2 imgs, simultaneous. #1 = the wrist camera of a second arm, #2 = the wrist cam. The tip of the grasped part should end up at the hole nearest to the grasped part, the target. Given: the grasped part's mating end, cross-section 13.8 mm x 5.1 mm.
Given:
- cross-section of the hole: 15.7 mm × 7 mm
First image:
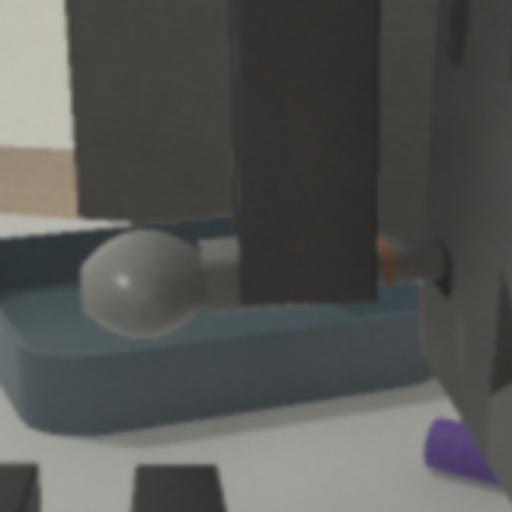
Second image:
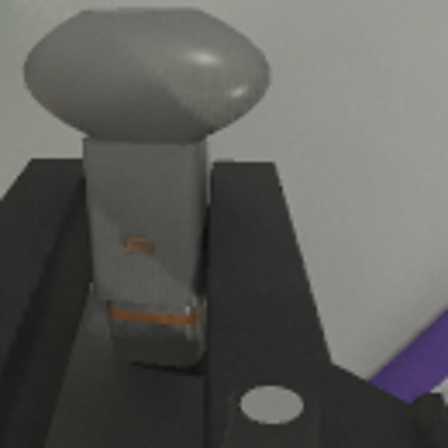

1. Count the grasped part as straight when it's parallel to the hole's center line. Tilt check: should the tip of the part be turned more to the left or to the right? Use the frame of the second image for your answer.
left
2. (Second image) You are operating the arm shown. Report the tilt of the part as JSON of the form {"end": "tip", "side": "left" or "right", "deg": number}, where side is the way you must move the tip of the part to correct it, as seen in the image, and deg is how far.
{"end": "tip", "side": "left", "deg": 2}
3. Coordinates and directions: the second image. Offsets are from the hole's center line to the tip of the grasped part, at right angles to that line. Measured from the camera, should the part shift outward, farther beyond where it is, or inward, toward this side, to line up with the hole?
Outward
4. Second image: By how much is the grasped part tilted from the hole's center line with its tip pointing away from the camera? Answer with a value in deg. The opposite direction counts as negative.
-5
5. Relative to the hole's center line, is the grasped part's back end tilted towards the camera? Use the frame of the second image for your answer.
No
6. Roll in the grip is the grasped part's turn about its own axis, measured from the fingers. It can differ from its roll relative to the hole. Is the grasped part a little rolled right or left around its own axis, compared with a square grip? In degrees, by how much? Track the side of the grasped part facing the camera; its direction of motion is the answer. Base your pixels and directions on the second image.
Left, 13°
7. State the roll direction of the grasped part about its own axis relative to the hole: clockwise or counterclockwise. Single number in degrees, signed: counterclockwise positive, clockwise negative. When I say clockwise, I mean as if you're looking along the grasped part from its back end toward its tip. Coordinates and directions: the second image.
+2
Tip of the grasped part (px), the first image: [432, 254]
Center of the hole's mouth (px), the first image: [441, 267]
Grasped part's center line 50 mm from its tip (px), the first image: [89, 287]
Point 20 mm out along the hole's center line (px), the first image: [306, 270]
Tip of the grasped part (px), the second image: [156, 355]
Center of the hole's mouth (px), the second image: [177, 360]
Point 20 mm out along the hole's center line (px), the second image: [175, 241]
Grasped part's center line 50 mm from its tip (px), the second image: [139, 13]
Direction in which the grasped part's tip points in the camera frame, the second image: [0.01, 0.97, 0.24]
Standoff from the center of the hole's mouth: 2.0 mm
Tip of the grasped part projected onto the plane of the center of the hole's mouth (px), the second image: [156, 366]
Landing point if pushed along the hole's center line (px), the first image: [445, 254]
